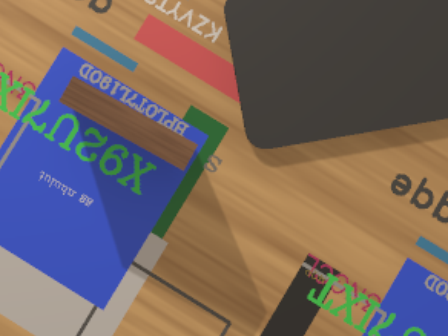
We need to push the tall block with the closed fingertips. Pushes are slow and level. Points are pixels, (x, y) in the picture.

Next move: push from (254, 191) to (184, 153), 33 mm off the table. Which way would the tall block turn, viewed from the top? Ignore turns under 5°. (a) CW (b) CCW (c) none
c
